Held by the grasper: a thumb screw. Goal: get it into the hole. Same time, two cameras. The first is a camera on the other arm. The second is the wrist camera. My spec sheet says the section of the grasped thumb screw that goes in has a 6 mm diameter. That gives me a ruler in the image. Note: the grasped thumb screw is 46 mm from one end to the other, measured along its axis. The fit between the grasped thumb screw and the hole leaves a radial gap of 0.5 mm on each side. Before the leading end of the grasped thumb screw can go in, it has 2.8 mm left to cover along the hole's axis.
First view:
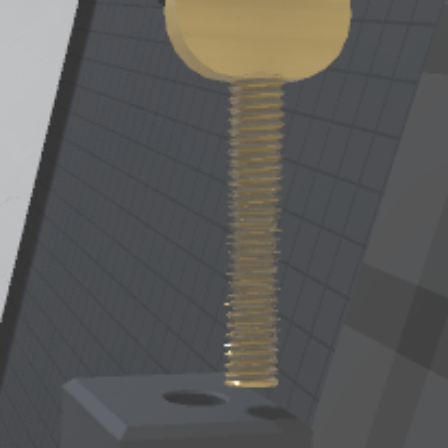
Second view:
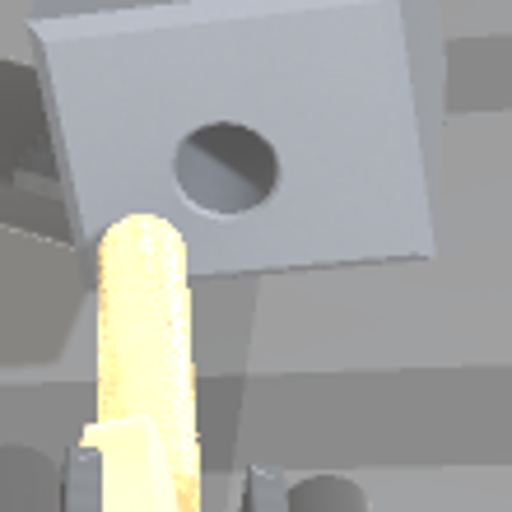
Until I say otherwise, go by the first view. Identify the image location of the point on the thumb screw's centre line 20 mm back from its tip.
(254, 197)
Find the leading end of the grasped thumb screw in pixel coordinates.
(251, 385)
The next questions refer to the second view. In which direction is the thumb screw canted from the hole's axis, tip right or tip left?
left
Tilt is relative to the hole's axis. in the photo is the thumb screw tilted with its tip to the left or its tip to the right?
left
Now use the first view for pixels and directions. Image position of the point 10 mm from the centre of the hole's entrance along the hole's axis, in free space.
(200, 309)
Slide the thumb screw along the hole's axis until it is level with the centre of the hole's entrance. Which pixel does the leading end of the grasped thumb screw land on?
(249, 409)
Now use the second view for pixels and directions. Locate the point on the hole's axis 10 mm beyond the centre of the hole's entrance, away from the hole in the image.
(210, 243)
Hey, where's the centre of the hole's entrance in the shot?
(225, 171)
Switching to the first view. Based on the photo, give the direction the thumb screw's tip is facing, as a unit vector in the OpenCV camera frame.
[0.00, 0.99, 0.15]
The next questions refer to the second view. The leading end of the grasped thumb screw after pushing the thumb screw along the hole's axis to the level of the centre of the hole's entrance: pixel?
(146, 231)
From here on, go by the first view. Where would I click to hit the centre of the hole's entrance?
(195, 397)
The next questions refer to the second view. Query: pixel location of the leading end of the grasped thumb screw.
(142, 251)
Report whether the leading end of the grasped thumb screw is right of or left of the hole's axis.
left
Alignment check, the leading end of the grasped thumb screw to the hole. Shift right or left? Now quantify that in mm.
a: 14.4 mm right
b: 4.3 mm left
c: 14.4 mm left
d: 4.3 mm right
d
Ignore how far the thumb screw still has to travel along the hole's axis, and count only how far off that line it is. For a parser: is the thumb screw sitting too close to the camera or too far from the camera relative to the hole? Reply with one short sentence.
It is too far from the camera.
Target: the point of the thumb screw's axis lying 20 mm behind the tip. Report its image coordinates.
(146, 406)
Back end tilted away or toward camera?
toward
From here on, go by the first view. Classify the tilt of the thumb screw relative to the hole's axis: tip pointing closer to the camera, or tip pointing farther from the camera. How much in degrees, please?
7 deg closer
